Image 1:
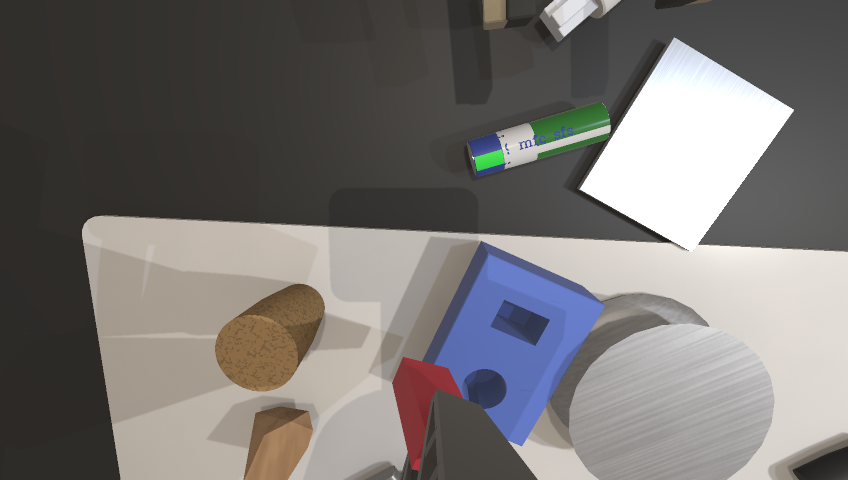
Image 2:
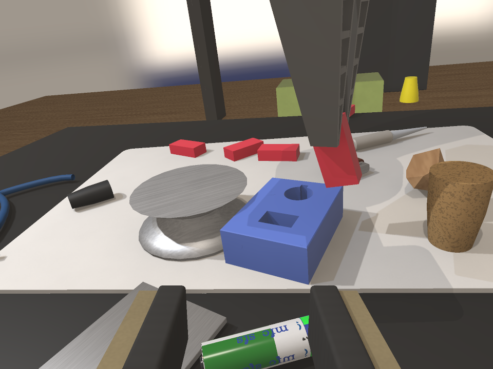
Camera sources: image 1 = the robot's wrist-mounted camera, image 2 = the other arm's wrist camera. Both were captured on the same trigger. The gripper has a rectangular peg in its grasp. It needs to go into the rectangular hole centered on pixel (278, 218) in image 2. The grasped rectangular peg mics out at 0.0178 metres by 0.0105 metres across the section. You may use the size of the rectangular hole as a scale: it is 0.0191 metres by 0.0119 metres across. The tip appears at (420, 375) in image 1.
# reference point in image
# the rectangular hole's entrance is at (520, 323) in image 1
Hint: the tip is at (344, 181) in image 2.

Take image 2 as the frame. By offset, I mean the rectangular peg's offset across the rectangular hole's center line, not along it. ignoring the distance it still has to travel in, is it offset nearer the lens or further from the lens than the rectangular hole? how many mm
further from the lens, 17.4 mm
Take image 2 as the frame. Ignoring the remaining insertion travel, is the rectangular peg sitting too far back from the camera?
Yes.
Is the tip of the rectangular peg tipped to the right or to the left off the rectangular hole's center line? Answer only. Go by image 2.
right
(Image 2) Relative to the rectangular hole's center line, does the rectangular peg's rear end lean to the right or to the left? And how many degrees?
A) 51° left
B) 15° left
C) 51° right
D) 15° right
B
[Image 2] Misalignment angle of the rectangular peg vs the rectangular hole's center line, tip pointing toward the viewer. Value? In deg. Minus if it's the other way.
0
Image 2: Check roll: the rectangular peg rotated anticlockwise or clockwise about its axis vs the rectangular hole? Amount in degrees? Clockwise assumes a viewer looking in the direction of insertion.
anticlockwise, 2°
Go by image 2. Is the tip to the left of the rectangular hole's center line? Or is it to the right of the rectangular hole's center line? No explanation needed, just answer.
right
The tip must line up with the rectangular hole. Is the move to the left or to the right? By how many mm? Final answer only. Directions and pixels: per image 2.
left, 35.7 mm
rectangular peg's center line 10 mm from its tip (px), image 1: (427, 393)
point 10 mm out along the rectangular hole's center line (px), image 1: (526, 335)
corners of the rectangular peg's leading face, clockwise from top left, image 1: (403, 356), (448, 368), (437, 393), (392, 382)
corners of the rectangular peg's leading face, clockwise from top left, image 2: (330, 178), (362, 174), (358, 184), (326, 187)
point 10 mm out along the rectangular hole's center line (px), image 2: (277, 202)
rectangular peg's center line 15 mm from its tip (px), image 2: (337, 157)
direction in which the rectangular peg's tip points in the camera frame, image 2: [0.36, 0.86, 0.36]
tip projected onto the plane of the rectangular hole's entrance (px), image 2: (343, 201)
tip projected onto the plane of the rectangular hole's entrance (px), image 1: (422, 356)
